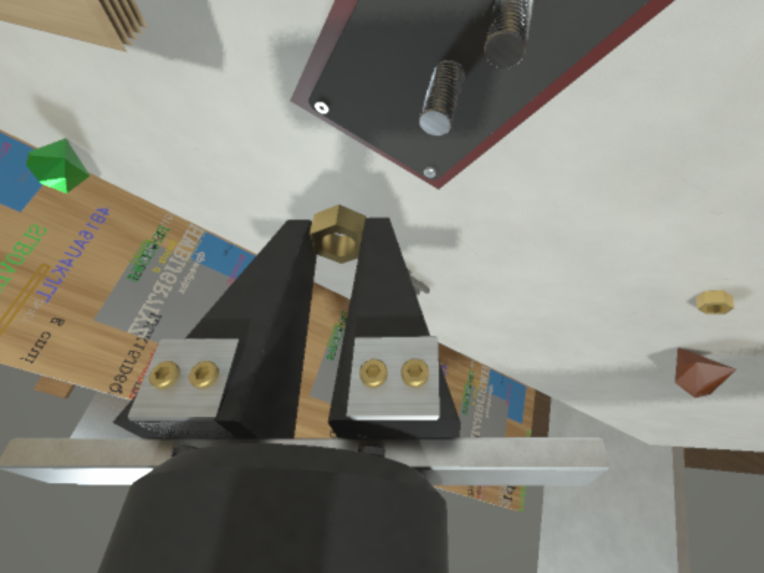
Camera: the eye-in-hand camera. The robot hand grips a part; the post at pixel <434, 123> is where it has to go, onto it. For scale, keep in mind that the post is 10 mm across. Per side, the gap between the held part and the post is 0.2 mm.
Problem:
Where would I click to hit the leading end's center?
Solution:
[342, 224]

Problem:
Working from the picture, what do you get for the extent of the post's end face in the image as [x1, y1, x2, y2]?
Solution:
[419, 110, 450, 136]

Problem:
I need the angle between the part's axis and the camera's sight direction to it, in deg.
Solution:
47.9

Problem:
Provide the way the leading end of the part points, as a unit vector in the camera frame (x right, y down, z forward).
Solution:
[0.01, -0.79, 0.61]

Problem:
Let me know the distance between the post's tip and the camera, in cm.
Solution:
13.2 cm

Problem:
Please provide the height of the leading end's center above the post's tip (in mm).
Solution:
27

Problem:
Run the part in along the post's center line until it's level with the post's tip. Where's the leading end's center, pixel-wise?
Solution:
[366, 160]

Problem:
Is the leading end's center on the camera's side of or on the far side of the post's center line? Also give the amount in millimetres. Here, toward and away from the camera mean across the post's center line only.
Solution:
27 mm to the far side

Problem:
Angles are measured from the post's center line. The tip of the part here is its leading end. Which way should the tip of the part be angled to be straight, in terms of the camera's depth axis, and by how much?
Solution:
Toward the camera, 12.4°

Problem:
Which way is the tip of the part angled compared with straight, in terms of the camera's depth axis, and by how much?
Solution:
Away from the camera, 12.4°

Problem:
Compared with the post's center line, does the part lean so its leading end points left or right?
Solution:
Left

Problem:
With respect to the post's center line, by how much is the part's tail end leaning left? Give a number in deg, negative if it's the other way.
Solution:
-9.3
